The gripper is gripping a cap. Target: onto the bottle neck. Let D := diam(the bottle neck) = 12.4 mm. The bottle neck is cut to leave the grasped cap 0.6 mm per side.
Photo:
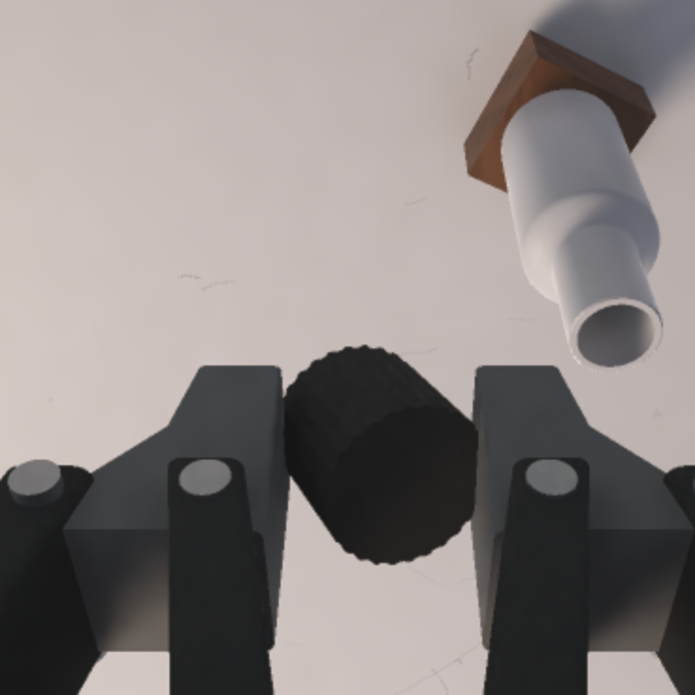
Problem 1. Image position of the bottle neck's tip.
[615, 336]

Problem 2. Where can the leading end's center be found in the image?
[350, 420]

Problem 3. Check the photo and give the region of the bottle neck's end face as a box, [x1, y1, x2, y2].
[568, 297, 663, 373]

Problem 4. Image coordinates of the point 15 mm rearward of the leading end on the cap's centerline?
[404, 482]

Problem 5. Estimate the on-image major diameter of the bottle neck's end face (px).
97 px

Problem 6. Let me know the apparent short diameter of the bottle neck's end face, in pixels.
73 px

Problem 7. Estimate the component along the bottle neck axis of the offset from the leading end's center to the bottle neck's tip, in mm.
20.5 mm

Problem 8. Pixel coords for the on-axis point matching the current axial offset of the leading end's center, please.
[646, 441]

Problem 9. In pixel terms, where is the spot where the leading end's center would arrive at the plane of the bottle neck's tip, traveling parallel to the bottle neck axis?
[353, 316]

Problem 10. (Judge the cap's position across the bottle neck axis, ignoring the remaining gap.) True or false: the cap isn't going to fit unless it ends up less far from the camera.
False

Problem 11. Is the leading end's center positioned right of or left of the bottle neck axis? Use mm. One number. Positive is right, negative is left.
-33.2

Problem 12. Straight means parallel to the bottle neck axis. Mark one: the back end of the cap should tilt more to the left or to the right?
left

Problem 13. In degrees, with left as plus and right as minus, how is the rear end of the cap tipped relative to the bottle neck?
-25°

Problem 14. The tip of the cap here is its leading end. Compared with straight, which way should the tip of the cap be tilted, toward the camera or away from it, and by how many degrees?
Toward the camera, 9°
